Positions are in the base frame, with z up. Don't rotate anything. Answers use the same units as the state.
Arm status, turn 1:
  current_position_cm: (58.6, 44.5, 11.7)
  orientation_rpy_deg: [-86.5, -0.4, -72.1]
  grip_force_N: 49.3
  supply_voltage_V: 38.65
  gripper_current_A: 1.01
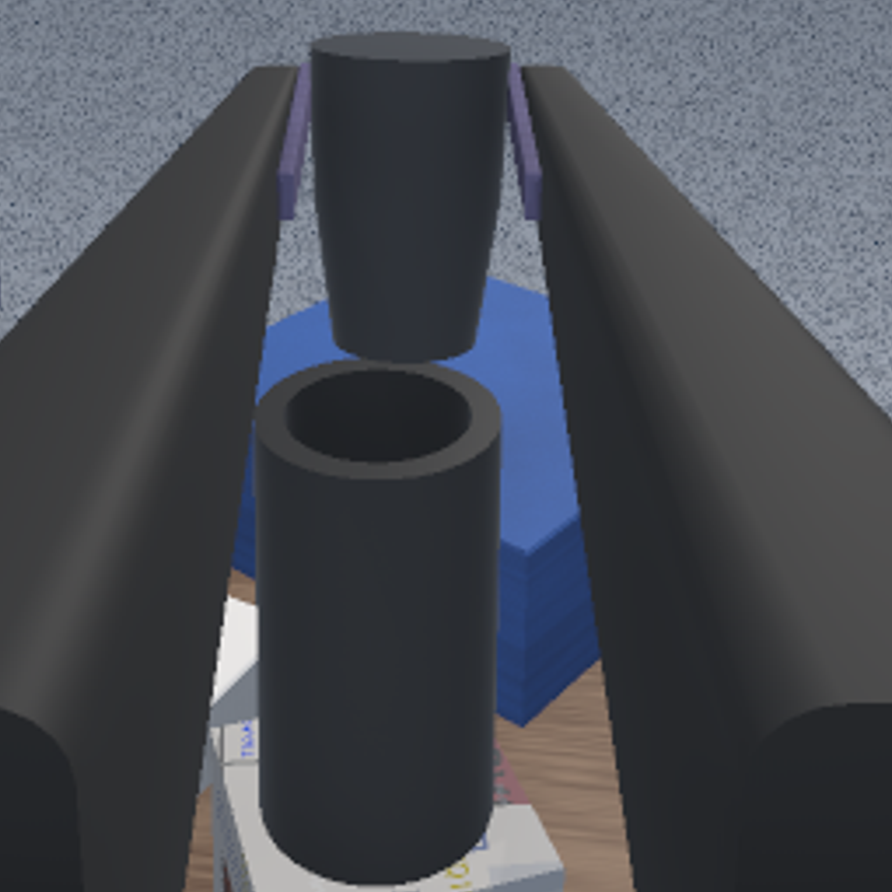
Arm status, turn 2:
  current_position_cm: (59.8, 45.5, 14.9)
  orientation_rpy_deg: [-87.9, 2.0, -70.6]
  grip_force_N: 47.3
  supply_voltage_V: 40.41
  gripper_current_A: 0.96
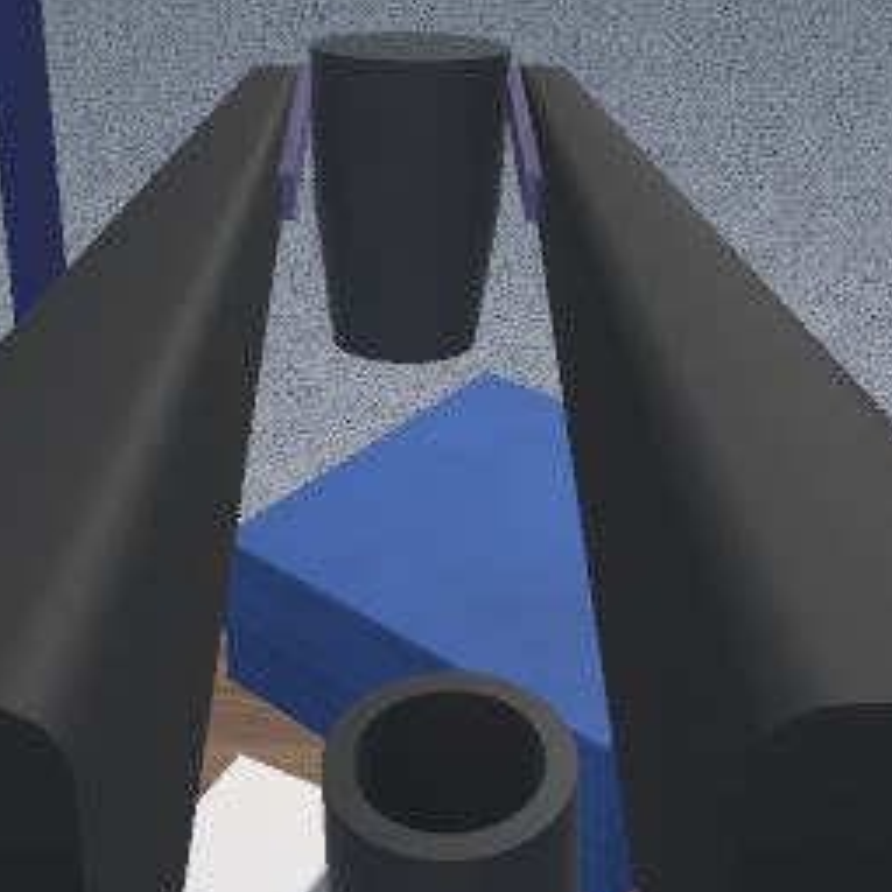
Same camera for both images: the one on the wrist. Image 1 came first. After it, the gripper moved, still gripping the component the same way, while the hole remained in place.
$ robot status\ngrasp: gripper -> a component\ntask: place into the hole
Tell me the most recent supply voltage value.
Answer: 40.41 V
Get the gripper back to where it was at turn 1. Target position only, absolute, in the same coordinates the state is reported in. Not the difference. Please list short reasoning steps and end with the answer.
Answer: Now at (59.8, 45.5, 14.9)
Move by (-1.2, -1.0, -3.2)
x: 59.8 - 1.2 = 58.6
y: 45.5 - 1.0 = 44.5
z: 14.9 - 3.2 = 11.7
So: (58.6, 44.5, 11.7)
